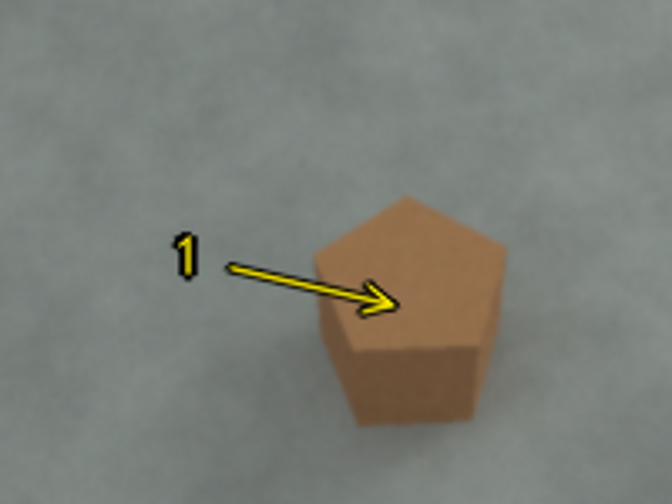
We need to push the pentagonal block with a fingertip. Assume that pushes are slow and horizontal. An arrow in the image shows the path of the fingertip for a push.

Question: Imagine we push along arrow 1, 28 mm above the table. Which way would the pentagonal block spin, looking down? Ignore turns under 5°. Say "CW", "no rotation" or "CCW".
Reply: no rotation

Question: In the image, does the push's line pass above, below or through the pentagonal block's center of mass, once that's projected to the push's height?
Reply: Through it

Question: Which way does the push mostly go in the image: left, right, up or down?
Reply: right

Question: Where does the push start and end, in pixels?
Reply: From (230, 268) to (391, 304)
